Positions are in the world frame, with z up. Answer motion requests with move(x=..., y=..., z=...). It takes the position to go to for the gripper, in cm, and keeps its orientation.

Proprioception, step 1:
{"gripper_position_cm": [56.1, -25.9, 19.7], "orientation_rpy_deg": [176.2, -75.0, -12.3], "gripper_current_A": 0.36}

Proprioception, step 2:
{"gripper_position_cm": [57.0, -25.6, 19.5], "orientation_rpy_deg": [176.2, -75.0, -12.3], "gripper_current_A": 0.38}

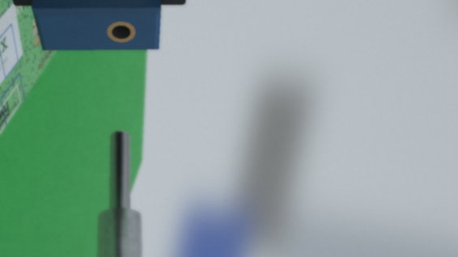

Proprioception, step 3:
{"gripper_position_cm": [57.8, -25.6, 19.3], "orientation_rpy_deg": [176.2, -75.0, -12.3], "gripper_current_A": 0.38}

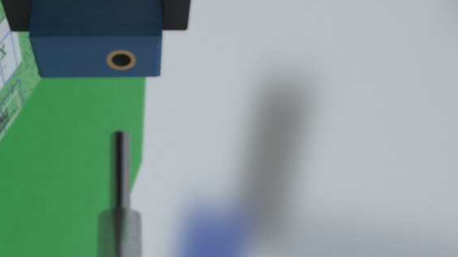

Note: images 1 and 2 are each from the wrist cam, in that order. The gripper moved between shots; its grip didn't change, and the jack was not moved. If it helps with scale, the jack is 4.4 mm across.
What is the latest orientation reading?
[176.2, -75.0, -12.3]
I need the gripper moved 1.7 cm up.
move(x=57.8, y=-25.6, z=21.0)
